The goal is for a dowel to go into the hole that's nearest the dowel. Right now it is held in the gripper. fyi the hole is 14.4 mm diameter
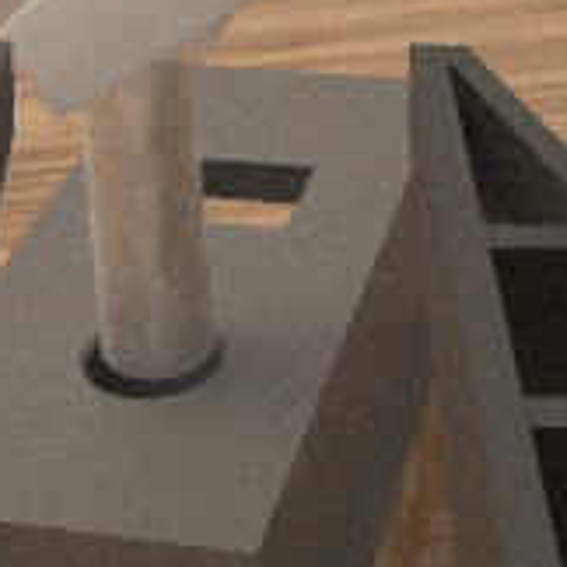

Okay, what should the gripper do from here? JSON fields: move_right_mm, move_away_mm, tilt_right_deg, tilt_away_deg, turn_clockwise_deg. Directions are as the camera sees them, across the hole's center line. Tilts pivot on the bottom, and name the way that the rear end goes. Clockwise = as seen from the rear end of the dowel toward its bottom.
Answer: {"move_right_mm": -0.8, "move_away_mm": 0.3, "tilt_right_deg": 0, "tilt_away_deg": 0, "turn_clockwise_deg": 0}
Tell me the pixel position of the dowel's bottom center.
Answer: (159, 345)
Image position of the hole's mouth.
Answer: (152, 354)
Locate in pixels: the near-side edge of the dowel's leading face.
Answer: (162, 378)
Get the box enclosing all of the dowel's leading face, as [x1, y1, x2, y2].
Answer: [102, 314, 215, 379]
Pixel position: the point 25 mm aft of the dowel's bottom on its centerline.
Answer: (139, 128)
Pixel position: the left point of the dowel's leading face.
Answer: (102, 352)
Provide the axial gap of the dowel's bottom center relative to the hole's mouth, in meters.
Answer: 0.0012 m
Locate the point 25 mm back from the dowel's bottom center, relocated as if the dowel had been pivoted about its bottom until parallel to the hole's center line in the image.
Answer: (139, 128)
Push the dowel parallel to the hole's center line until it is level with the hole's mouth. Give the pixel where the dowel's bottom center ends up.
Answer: (160, 355)
